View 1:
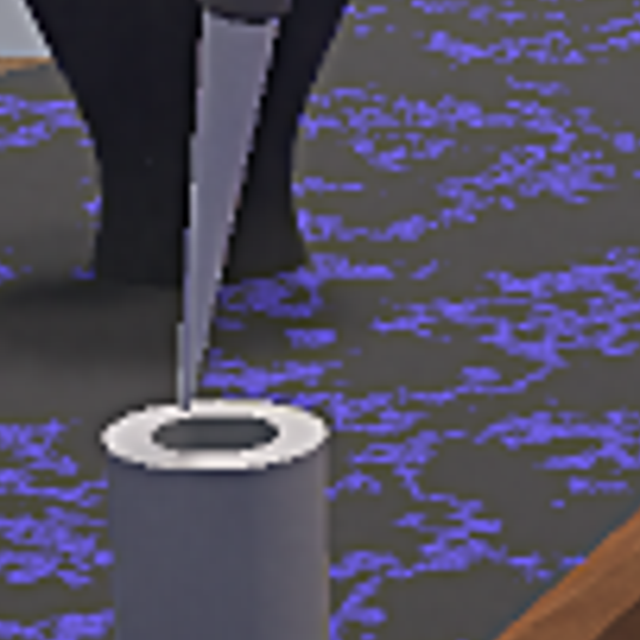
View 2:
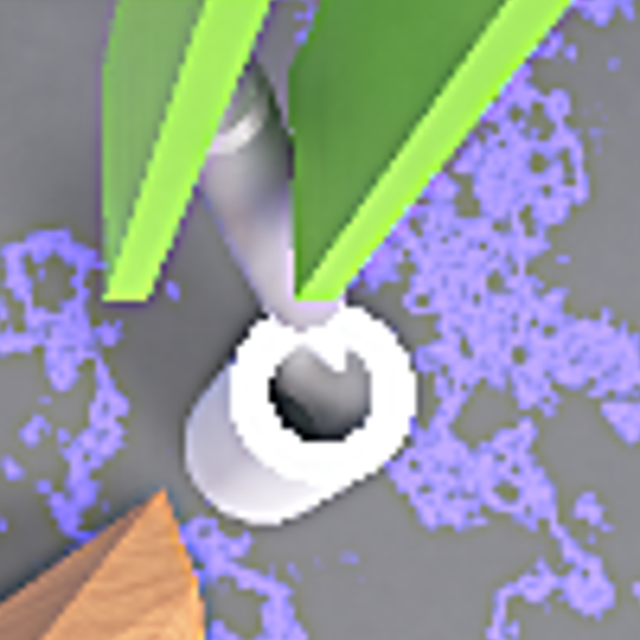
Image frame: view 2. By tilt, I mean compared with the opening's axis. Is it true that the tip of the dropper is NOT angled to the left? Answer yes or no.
yes

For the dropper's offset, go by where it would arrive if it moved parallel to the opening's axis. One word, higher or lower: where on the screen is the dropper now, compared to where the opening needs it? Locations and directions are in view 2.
higher

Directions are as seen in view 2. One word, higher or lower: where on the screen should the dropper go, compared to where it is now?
lower

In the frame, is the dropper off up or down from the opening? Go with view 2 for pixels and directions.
up

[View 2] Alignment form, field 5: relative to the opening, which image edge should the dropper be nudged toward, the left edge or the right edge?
Left edge

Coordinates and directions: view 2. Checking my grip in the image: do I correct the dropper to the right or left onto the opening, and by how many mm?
Left, 1 mm

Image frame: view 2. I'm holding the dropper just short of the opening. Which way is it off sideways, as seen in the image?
Right.
